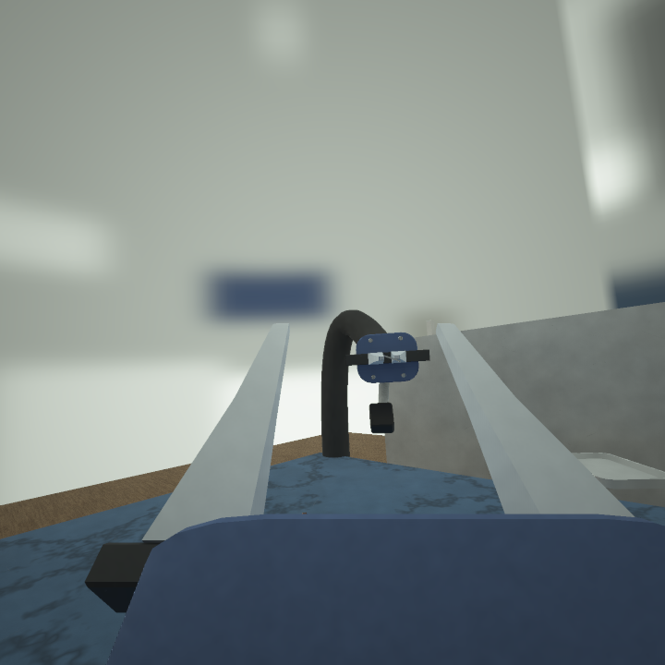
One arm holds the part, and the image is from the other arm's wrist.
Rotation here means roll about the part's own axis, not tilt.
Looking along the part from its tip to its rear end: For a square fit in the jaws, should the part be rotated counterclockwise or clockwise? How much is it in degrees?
Counterclockwise, 23°

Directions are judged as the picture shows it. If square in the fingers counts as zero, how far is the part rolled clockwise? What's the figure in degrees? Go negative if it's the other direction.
+23

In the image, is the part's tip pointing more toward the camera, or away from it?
Toward

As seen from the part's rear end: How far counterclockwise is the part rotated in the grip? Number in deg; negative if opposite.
+23
